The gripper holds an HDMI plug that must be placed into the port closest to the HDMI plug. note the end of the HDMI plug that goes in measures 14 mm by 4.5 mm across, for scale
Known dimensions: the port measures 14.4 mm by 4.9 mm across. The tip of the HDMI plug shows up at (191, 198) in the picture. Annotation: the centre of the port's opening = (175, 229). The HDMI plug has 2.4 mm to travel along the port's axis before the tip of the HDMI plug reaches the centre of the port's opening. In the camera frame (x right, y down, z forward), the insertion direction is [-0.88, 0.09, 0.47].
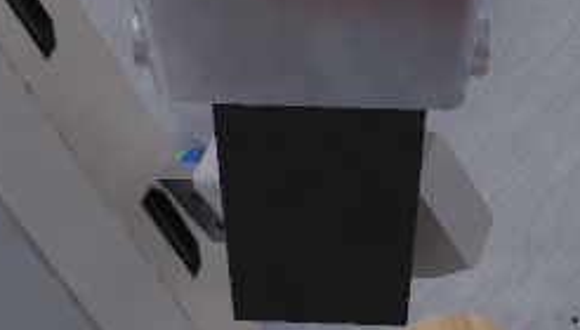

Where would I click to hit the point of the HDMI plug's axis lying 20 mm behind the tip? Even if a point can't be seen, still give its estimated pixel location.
(310, 200)
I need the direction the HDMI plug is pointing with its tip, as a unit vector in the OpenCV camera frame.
[-0.80, -0.08, 0.59]
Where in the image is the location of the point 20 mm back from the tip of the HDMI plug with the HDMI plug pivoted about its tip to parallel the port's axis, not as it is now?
(322, 175)
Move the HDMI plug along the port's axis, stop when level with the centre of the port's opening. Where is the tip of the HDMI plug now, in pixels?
(176, 201)
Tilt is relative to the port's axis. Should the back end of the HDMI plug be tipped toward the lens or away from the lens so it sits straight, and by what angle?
Away from the lens, 10°
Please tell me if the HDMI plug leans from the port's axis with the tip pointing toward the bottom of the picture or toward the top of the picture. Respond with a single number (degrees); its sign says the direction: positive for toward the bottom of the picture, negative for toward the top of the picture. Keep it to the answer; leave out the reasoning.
-8
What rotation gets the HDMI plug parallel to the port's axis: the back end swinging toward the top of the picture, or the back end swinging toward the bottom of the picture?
up
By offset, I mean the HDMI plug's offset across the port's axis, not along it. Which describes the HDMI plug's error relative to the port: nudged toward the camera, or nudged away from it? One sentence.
It's nudged away from the camera.
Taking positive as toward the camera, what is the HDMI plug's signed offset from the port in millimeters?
-1.6 mm
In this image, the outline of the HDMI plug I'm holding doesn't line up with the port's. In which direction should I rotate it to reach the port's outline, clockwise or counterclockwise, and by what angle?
Clockwise, 9°.
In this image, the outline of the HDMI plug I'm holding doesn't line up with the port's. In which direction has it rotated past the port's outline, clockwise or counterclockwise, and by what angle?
Counterclockwise, 9°.
